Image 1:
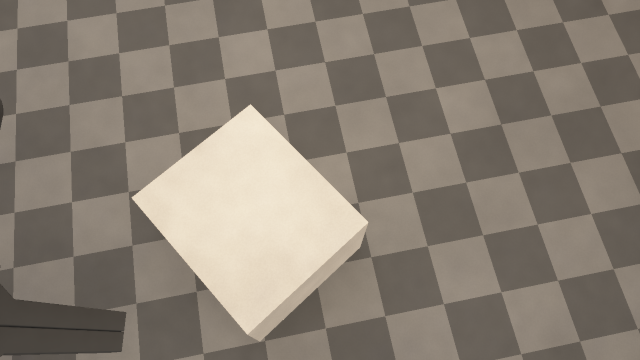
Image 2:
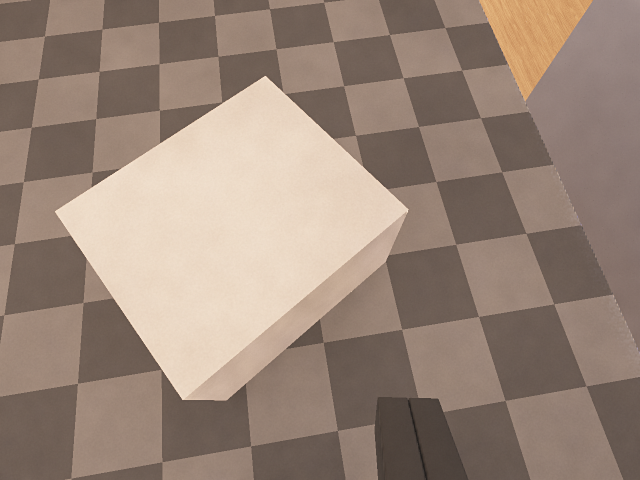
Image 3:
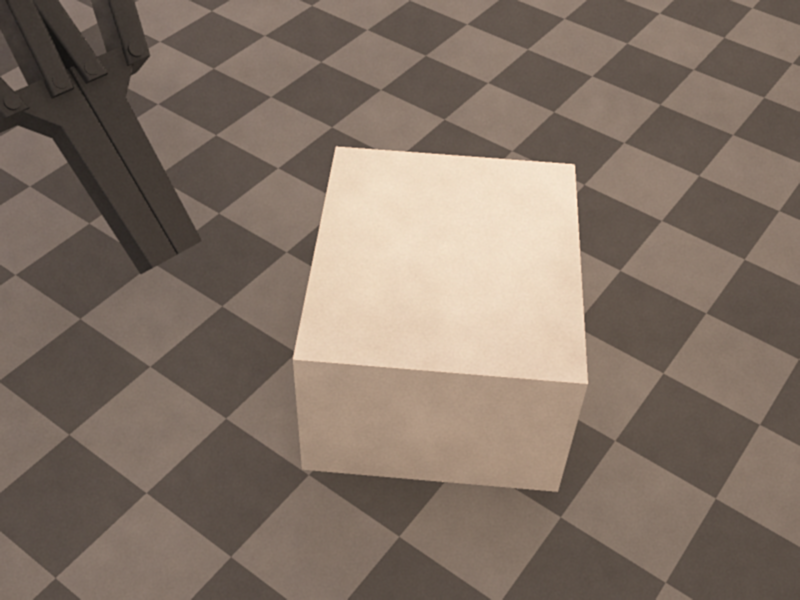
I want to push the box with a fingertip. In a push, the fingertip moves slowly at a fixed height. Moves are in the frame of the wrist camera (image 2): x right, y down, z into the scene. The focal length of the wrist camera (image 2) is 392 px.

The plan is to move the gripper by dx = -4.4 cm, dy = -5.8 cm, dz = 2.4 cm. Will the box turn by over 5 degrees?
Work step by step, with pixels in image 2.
The push goes from (405, 415) to (269, 226).
In image 2, it goes mostly up.
The center of mass is at (245, 240). Projected to the push's height, it's at (237, 224).
The push's line passes right of the center of mass.
Pushing up, right of the center of mass, turns it counterclockwise.
Answer: Yes

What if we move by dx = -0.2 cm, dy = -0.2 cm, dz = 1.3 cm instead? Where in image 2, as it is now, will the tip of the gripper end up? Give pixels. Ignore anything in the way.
(391, 391)
